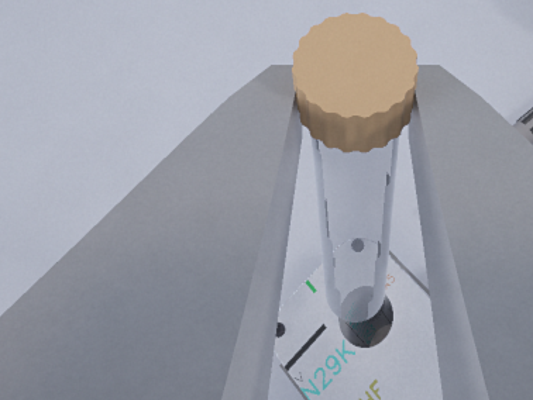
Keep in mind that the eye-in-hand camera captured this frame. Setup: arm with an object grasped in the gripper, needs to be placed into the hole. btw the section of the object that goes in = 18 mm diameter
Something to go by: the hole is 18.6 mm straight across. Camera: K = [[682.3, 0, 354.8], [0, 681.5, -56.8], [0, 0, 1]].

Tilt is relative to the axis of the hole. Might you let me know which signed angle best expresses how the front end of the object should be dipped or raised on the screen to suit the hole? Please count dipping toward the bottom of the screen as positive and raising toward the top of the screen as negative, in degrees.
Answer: -3°
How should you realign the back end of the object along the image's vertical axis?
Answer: Tilt it down
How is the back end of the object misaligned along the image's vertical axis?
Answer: Tilted up
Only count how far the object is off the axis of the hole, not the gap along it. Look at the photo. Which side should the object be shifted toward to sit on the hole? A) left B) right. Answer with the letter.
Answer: A
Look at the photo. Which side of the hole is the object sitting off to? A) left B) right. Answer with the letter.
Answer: B
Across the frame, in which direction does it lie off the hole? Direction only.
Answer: right
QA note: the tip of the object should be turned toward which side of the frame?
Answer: Right
